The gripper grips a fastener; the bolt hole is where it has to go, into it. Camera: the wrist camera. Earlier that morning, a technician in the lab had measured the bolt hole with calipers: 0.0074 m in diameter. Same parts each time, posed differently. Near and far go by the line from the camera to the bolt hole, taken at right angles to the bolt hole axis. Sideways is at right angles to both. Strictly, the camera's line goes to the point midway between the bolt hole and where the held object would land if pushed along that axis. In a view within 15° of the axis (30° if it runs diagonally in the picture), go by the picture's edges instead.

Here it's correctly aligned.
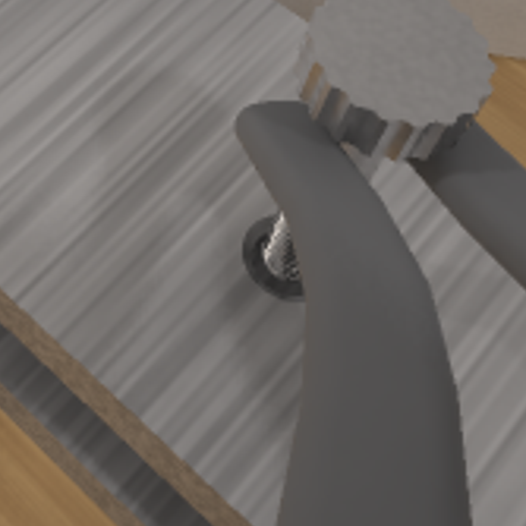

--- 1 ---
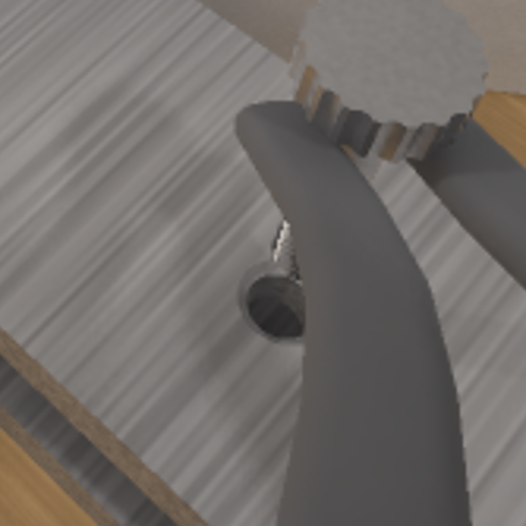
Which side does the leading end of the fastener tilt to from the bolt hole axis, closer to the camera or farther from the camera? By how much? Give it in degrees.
0°
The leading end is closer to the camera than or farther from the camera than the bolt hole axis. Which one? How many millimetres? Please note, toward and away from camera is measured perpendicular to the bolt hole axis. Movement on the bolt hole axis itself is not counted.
farther, 0.1 mm
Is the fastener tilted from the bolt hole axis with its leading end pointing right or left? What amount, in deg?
0°
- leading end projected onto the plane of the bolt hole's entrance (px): [280, 299]

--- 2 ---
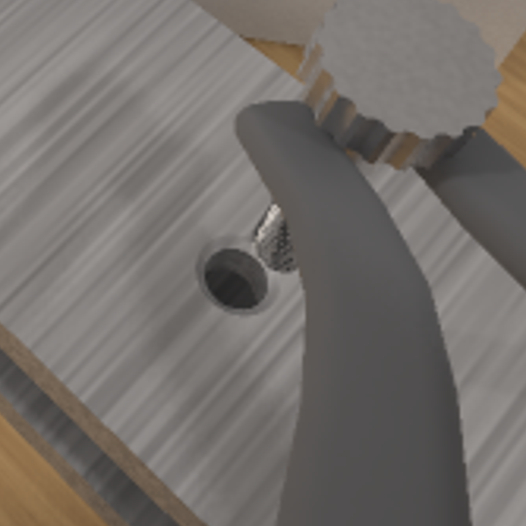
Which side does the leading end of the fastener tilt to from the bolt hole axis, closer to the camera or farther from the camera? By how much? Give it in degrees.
closer, 2°
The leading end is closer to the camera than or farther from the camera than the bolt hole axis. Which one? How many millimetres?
closer, 3.0 mm
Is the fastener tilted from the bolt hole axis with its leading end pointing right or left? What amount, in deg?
left, 2°
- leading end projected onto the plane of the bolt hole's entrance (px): [243, 305]

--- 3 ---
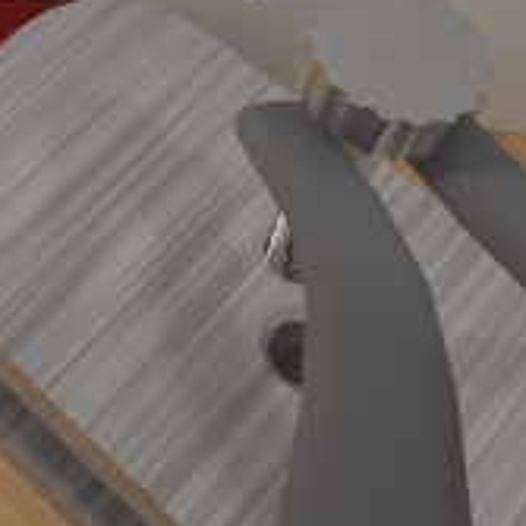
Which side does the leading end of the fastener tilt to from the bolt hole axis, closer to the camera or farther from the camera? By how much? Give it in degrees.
0°
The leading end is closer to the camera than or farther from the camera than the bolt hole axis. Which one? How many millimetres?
farther, 1.1 mm
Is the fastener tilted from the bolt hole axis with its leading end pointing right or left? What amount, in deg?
0°
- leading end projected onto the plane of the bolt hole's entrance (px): [262, 311]

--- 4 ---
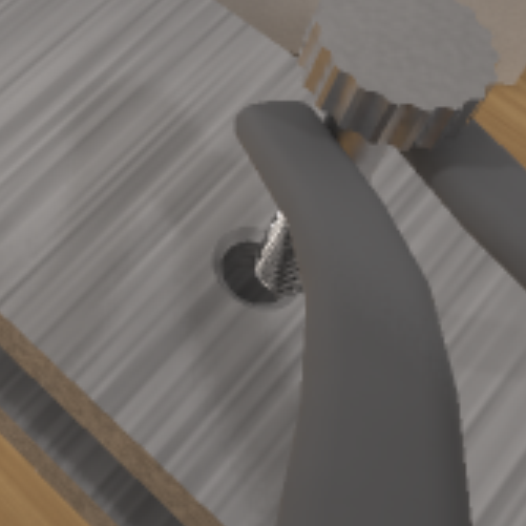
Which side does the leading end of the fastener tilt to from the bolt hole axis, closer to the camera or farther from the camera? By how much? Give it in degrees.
closer, 4°
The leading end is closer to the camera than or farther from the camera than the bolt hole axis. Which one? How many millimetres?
closer, 3.0 mm
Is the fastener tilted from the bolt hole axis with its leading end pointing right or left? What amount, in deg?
0°
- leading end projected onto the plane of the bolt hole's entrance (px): [266, 300]

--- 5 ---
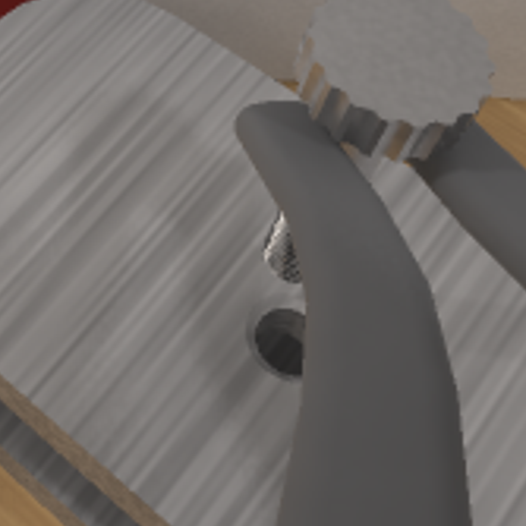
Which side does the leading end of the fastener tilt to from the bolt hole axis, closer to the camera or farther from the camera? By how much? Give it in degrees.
closer, 2°
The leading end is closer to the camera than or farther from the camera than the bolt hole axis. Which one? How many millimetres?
farther, 3.4 mm
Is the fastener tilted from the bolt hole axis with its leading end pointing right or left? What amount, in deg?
left, 2°
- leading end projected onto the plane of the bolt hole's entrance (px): [274, 295]

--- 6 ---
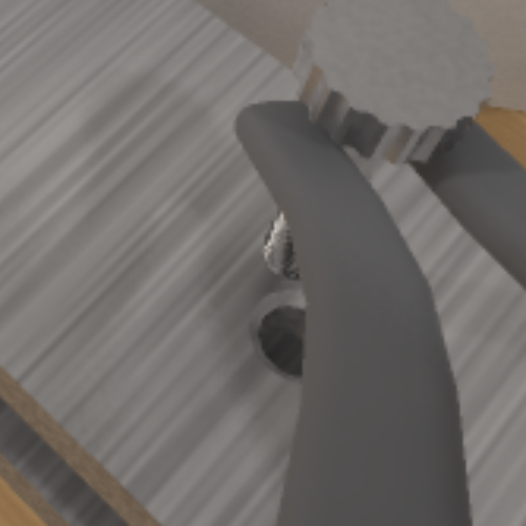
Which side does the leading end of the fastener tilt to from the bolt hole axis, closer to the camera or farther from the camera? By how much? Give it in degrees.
farther, 1°
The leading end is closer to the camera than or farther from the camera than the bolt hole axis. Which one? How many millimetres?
farther, 6.0 mm
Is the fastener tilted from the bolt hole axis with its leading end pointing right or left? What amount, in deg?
0°
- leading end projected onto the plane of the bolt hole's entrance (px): [283, 266]

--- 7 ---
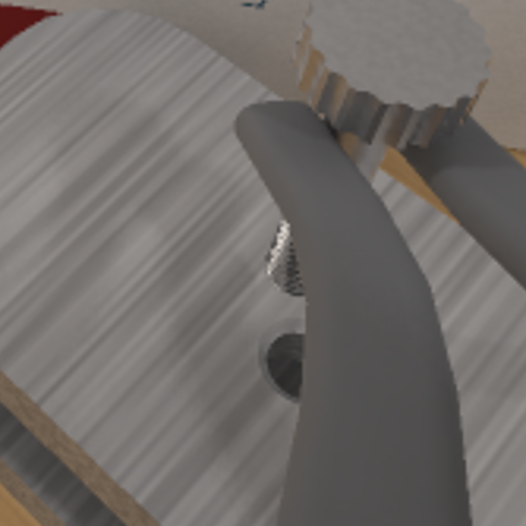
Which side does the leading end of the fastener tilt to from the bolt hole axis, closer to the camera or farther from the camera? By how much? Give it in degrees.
closer, 2°
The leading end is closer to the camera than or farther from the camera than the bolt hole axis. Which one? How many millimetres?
farther, 2.0 mm
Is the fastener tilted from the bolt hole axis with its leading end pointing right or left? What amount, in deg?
right, 1°
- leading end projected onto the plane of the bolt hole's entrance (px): [269, 320]
